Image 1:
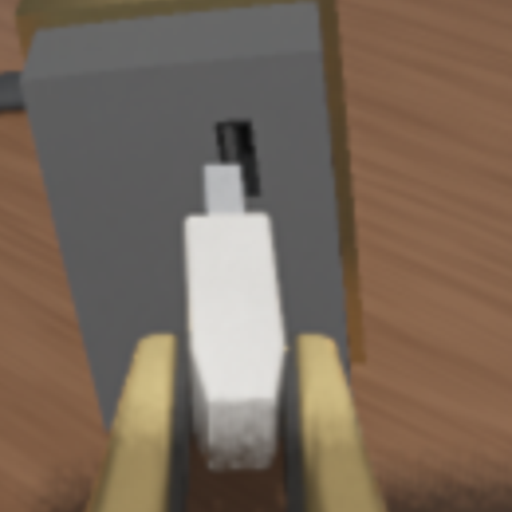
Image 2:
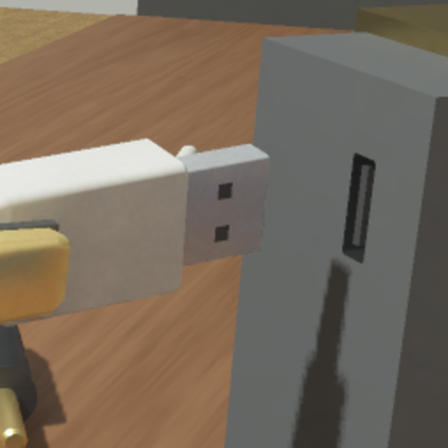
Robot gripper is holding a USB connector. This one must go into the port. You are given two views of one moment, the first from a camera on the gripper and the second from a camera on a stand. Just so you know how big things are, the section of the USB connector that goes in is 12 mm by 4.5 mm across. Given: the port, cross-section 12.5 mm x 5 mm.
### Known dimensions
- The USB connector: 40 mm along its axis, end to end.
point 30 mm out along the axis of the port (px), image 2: (124, 227)
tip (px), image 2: (256, 197)
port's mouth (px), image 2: (358, 208)
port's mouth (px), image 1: (238, 159)
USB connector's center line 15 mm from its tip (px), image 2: (142, 219)
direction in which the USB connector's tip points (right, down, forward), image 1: [-0.06, -0.72, 0.69]
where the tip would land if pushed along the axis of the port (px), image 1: (224, 149)
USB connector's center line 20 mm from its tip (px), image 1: (230, 308)
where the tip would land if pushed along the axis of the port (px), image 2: (353, 189)
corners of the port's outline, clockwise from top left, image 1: (214, 122), (251, 118), (261, 196), (225, 199)

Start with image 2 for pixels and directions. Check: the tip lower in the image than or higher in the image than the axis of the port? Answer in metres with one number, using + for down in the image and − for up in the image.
-0.002

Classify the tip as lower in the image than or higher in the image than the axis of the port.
higher
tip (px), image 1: (221, 201)

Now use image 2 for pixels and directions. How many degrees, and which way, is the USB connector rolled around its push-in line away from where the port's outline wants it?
7° clockwise.

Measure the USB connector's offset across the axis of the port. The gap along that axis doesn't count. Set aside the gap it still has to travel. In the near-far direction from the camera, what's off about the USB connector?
It's too far from the camera.

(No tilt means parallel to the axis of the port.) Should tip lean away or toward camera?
toward

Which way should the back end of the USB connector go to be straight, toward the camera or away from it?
Away from the camera, by 3°.
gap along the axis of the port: 0.013 m
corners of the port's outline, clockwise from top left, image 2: (353, 151), (376, 161), (363, 264), (341, 253)

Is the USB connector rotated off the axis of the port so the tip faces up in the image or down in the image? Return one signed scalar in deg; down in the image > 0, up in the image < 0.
-6

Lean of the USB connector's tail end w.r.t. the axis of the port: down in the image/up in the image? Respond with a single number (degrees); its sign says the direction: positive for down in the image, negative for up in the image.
+6
